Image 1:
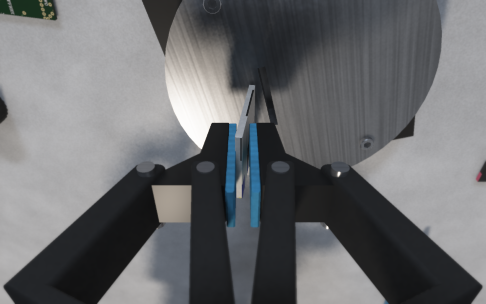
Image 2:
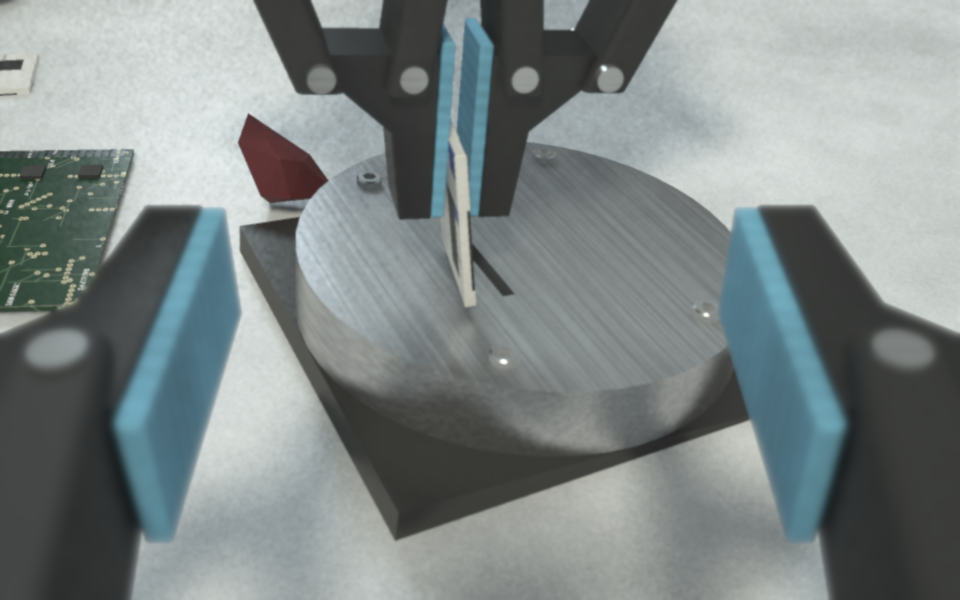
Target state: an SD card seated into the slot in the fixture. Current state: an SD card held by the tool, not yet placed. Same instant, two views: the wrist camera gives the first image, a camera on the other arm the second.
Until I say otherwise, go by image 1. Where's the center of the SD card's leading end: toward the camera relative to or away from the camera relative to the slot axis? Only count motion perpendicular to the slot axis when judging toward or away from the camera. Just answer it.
away
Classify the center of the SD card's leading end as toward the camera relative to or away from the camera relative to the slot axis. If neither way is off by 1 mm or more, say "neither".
away
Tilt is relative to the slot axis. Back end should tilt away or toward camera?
away
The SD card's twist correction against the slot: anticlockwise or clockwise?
The twist correction is anticlockwise.
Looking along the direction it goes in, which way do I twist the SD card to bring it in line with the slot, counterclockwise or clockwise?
Twist it 14° counterclockwise.
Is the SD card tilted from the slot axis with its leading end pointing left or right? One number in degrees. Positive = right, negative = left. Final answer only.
9
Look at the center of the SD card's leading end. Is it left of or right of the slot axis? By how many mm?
left, 6.7 mm
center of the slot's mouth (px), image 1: (268, 98)
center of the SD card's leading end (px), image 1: (251, 114)
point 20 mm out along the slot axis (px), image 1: (272, 128)
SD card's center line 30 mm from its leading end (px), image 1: (239, 165)
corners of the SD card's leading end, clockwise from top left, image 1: (249, 84), (255, 85), (253, 140), (248, 140)
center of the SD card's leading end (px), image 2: (458, 271)
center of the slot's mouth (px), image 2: (481, 262)
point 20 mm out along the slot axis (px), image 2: (492, 174)
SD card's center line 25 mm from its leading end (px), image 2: (450, 158)
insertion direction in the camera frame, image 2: [-0.10, 0.81, 0.57]
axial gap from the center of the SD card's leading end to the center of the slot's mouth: 1.8 mm
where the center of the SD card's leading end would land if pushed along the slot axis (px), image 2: (457, 279)
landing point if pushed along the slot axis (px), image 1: (251, 111)
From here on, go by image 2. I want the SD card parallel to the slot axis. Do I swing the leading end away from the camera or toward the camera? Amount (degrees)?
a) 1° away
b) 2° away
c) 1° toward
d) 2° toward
d
